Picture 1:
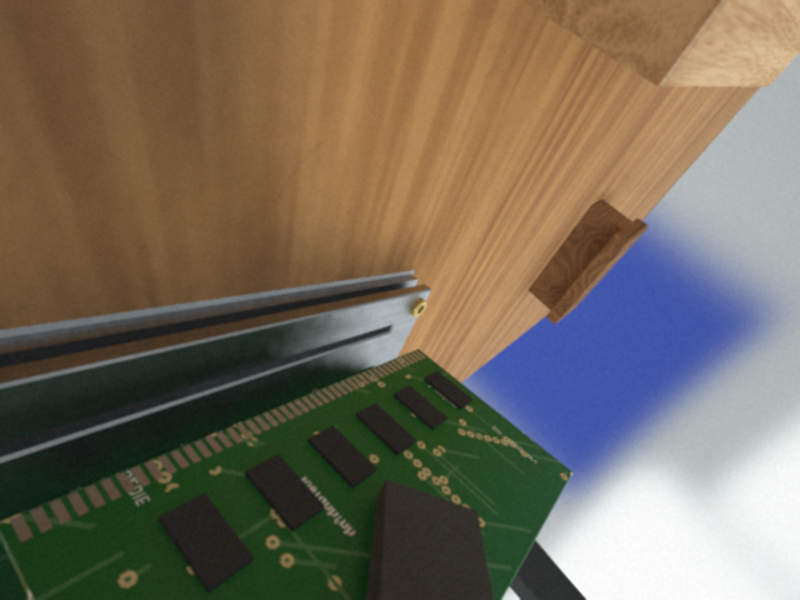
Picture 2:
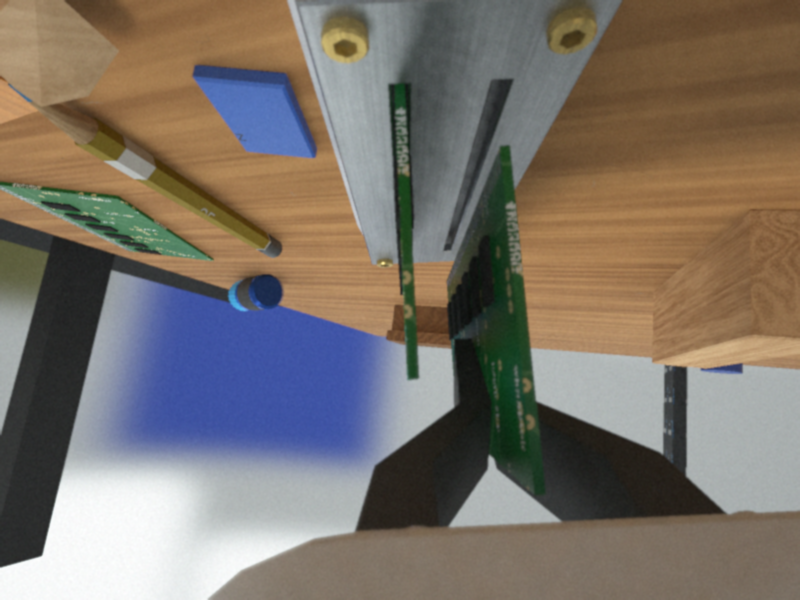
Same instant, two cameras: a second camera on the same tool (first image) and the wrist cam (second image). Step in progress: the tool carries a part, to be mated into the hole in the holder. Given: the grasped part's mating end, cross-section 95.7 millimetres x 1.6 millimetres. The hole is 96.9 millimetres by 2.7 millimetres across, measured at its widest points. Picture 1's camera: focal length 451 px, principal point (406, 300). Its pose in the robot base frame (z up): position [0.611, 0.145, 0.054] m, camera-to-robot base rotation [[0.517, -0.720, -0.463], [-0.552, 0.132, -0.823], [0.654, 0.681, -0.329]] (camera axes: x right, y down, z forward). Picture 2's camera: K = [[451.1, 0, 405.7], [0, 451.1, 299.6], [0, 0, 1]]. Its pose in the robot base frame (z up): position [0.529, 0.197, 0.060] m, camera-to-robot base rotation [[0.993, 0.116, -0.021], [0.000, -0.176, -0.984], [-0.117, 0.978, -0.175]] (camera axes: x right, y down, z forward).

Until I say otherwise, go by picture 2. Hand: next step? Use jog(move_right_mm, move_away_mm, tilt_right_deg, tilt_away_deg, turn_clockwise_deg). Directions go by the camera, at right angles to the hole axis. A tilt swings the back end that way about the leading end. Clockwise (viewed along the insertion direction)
jog(0.3, -0.3, 0, 0, 0)
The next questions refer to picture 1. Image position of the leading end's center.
(294, 401)
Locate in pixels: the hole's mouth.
(263, 369)
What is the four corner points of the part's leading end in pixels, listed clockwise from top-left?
(22, 511), (413, 350), (411, 354), (21, 519)
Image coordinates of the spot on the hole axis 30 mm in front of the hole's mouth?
(357, 466)
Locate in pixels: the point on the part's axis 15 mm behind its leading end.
(342, 450)
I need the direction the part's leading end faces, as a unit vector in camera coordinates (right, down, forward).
[-0.73, -0.55, 0.40]
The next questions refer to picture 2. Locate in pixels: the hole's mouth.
(463, 200)
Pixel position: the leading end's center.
(465, 239)
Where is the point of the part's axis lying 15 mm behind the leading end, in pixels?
(470, 295)
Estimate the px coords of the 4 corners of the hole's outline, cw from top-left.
(491, 86), (508, 86), (451, 250), (444, 251)
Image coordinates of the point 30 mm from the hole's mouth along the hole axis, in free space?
(471, 312)
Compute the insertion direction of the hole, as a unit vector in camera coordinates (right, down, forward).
[-0.05, -0.98, 0.18]
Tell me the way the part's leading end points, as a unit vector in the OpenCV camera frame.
[-0.05, -0.98, 0.18]
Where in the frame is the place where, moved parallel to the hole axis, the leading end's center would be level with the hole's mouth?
(462, 201)
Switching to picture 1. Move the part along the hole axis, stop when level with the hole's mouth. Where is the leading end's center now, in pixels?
(263, 370)
